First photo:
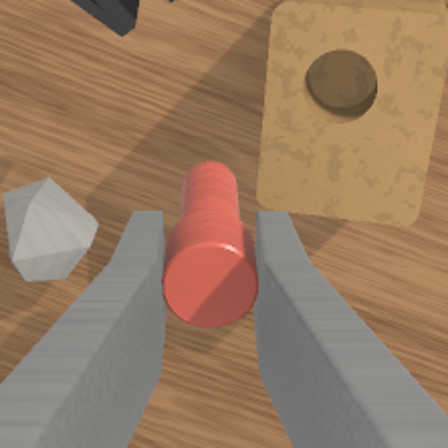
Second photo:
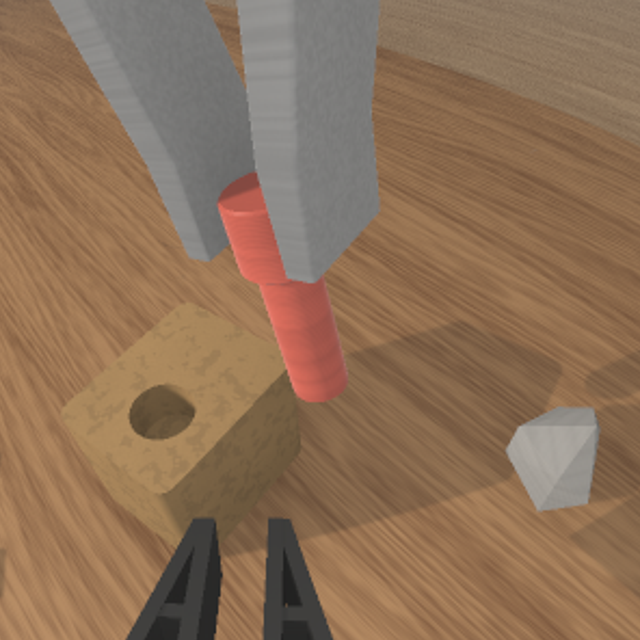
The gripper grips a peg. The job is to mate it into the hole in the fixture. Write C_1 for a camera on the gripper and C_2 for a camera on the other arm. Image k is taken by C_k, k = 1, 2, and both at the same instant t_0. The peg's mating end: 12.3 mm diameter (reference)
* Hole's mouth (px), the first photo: (340, 87)
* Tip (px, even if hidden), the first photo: (210, 185)
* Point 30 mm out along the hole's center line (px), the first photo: (331, 130)
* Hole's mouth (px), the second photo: (162, 411)
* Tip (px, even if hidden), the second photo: (321, 384)
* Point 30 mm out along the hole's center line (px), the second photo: (125, 316)
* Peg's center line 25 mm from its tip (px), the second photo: (295, 295)
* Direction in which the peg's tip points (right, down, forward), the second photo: [0.23, 0.78, 0.59]
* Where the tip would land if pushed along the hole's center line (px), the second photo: (322, 390)
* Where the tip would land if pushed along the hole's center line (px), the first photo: (211, 181)
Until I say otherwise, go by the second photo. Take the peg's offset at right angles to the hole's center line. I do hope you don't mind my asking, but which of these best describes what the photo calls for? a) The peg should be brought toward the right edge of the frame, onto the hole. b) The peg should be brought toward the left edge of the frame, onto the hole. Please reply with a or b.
b
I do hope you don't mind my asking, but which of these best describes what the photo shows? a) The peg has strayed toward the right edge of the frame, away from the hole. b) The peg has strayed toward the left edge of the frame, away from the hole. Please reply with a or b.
a
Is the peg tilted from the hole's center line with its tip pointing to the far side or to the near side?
Near side
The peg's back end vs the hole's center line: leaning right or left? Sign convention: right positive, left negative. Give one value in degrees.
-7
